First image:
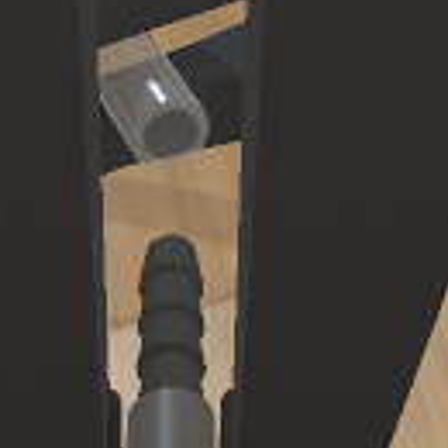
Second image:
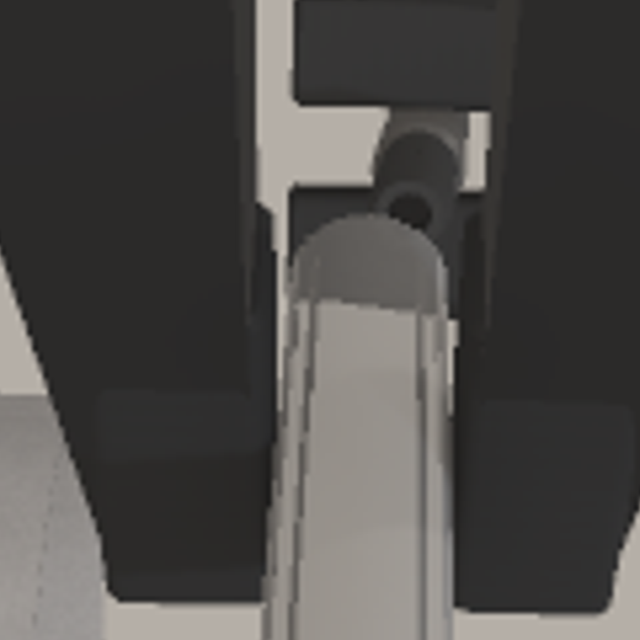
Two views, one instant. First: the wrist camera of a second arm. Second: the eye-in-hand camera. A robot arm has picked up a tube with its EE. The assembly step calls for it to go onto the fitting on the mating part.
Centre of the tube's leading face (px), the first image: (170, 135)
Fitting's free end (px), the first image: (171, 254)
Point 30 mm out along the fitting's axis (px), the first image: (171, 86)
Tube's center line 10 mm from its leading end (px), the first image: (138, 85)
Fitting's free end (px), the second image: (409, 215)
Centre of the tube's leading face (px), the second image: (367, 279)
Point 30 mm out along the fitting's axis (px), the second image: (390, 307)
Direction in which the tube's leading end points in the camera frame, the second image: [0.01, -0.72, 0.70]
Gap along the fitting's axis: 22.5 mm
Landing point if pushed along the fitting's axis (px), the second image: (385, 214)
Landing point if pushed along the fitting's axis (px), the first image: (170, 268)
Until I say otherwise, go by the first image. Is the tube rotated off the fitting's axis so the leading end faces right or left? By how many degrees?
19° right
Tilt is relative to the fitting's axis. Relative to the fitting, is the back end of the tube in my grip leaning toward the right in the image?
No
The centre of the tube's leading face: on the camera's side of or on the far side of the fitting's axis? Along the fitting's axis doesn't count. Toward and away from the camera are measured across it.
Far side
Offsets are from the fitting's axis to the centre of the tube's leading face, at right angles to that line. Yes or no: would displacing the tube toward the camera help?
Yes
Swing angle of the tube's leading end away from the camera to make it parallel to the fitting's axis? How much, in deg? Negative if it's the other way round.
-3
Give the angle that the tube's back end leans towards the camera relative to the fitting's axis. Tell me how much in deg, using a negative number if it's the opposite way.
3
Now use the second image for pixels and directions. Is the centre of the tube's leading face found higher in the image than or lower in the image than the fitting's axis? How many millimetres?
0.0 mm
